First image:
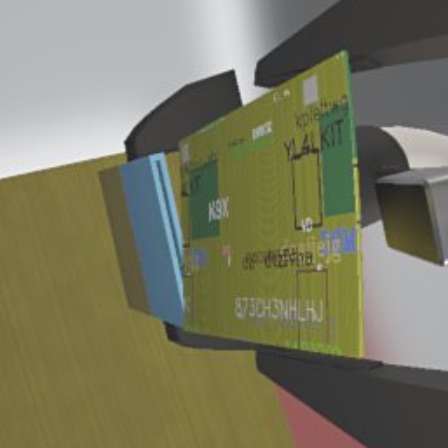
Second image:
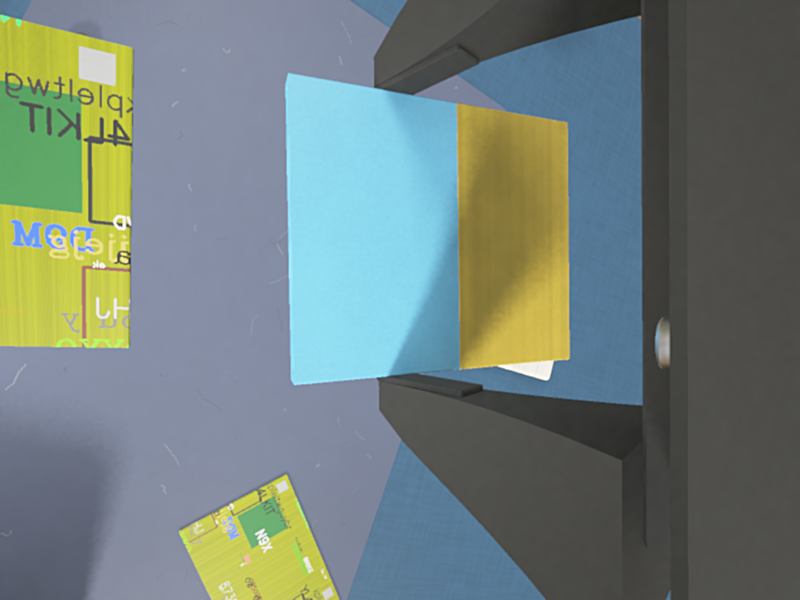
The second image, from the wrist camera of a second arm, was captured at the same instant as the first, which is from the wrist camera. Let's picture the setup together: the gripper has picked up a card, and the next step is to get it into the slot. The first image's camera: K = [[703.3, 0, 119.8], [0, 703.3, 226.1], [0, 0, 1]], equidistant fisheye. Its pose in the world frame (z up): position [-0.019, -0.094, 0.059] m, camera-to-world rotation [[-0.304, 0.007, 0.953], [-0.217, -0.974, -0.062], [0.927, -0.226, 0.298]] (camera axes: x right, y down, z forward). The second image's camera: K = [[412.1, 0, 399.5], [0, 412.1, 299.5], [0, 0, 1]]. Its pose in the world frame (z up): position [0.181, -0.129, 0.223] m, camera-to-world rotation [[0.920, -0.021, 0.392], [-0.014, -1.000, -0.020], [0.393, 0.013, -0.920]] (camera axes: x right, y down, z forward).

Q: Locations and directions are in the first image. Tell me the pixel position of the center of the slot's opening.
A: (175,241)

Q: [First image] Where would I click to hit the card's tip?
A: (183,235)

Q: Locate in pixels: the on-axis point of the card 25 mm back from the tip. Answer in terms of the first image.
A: (218,228)

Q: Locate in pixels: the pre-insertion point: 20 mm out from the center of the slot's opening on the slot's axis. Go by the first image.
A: (199,243)

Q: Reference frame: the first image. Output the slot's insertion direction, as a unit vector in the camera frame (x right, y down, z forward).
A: [-0.28, 0.00, 0.96]

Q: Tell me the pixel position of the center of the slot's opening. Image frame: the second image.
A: (289,231)

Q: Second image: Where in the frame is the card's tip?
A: (131,208)

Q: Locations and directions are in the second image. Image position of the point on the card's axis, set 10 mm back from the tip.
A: (64,200)

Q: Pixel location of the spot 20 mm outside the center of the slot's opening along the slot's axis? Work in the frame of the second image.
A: (172,227)

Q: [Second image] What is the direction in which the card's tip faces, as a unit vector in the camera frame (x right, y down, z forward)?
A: [0.93, 0.06, 0.38]

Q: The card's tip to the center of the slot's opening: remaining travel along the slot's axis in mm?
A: 27.5 mm

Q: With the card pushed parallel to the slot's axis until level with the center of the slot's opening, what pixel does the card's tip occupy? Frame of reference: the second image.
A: (285,216)

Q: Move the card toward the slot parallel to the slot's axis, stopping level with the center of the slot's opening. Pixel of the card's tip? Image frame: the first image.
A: (151,234)

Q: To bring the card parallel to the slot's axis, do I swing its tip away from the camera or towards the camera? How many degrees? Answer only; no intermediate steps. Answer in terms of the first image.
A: 1° towards

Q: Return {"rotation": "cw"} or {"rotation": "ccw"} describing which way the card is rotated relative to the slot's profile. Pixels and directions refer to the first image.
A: {"rotation": "cw"}

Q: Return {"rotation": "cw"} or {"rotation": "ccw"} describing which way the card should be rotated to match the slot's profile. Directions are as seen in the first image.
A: {"rotation": "ccw"}

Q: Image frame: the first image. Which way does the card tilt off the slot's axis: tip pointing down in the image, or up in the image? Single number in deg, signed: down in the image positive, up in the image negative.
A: +5

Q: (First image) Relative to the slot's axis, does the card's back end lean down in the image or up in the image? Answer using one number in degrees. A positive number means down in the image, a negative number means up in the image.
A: -5

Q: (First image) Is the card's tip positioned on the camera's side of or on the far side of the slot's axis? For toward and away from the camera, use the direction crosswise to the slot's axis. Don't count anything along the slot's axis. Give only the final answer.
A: camera's side

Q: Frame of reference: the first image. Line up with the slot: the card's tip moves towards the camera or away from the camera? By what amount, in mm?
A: 8.3 mm away
